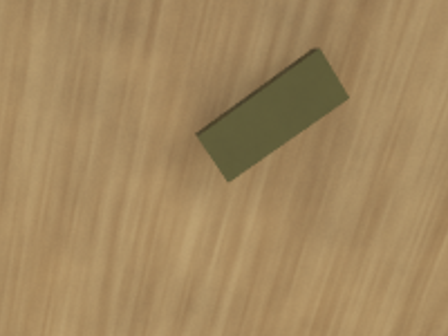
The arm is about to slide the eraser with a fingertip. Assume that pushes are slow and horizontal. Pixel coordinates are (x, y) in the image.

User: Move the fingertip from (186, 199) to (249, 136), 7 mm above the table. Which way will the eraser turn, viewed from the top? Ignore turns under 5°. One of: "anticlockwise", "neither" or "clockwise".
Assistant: neither
